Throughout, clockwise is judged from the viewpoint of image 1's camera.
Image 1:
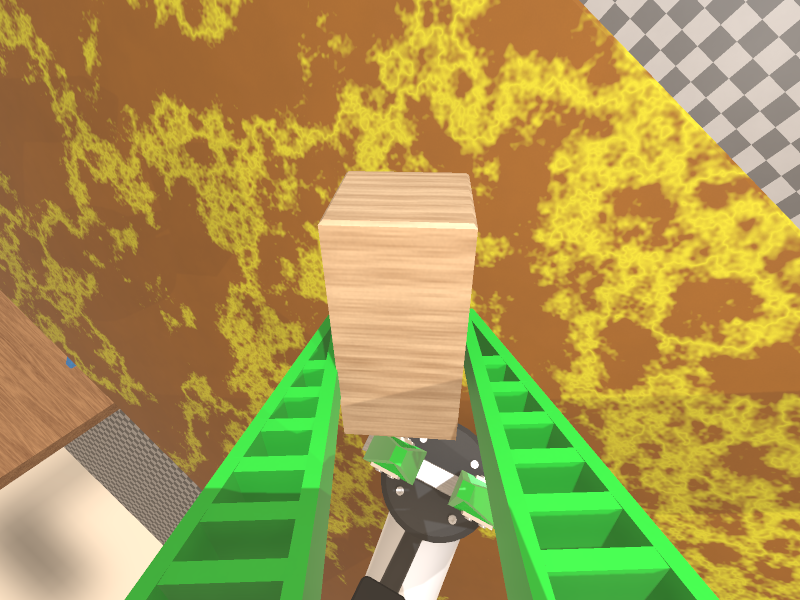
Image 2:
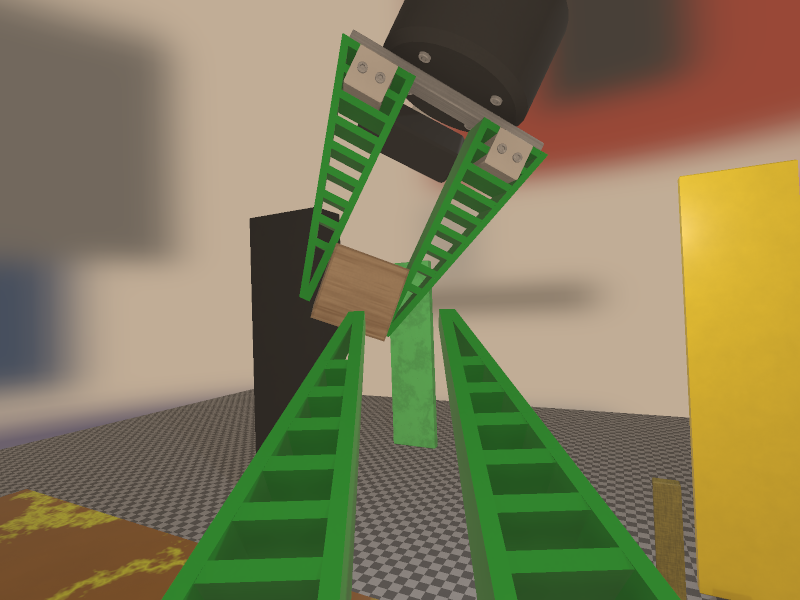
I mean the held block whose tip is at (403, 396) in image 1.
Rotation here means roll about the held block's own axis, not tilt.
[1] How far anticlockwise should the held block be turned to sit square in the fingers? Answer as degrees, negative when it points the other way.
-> 5.9

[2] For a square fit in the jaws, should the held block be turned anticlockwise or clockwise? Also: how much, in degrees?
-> Anticlockwise, 5.9 degrees
